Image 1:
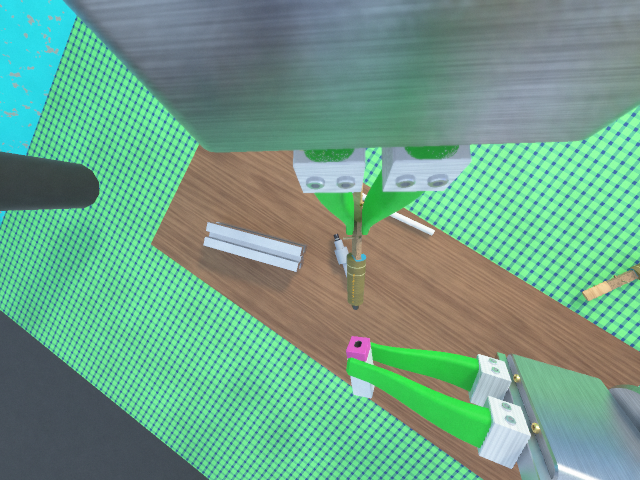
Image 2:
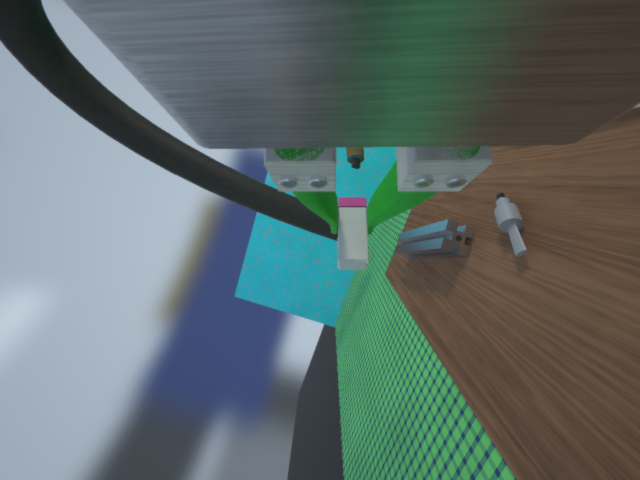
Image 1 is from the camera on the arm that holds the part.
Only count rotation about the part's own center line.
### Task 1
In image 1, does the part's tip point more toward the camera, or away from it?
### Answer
away
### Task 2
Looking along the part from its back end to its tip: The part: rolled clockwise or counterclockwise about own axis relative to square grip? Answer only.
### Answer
counterclockwise
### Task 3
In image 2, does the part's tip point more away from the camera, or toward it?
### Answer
toward
